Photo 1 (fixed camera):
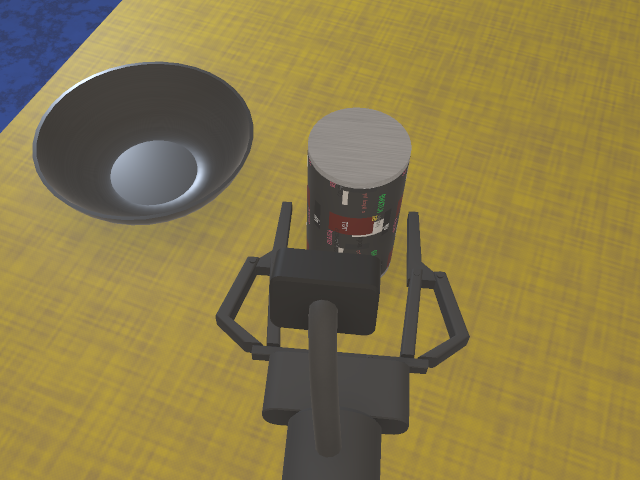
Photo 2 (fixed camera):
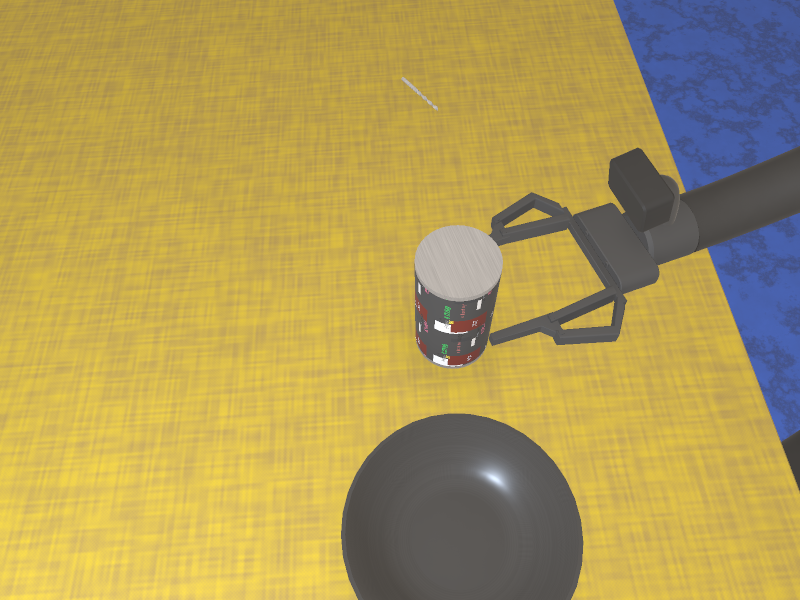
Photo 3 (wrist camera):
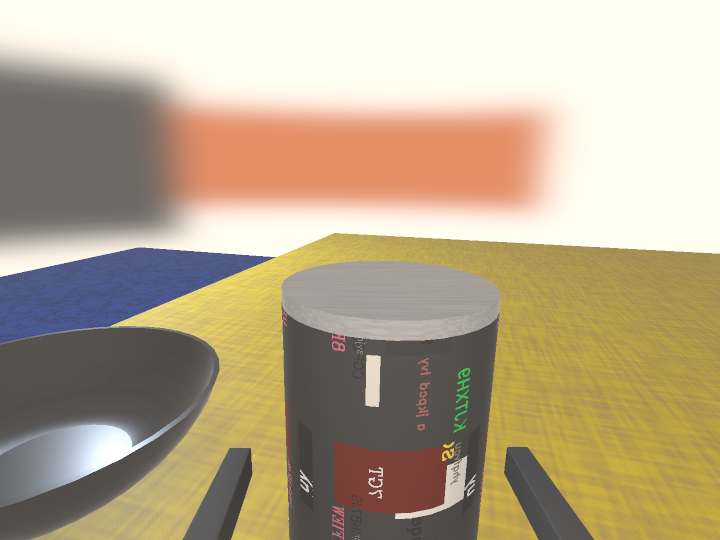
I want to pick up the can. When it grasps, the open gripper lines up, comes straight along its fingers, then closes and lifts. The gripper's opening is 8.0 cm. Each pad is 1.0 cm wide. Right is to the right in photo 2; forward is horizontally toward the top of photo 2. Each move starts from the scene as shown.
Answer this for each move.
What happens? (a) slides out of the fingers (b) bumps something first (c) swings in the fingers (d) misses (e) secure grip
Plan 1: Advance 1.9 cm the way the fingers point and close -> e
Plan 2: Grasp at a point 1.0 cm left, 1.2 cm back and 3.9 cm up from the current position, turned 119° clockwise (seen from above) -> e
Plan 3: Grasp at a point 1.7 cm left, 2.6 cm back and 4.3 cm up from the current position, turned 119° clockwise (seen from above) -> a
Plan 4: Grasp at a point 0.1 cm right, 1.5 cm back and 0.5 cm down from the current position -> b
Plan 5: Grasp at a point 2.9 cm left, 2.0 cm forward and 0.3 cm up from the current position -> b
